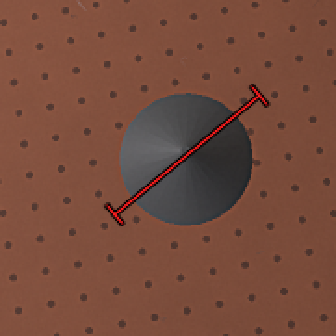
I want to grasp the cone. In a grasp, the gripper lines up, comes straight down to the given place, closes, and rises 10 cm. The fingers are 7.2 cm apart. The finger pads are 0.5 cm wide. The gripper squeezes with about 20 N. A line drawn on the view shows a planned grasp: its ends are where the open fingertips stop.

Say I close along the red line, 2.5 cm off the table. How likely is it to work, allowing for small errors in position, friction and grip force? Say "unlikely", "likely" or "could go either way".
unlikely
